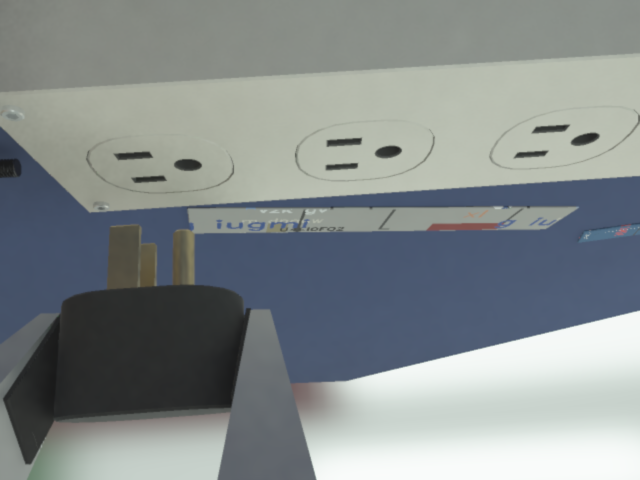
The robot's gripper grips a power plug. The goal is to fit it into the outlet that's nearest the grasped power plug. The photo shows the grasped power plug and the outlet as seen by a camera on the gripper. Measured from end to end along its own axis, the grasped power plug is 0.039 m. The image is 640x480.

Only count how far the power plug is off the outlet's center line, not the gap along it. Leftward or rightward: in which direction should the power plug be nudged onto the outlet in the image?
Rightward
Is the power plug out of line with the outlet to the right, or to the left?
left
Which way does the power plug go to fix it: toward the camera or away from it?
Away from the camera, 1.9 mm.
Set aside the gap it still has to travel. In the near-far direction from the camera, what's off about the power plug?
It's too near the camera.
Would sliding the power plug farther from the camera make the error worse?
No
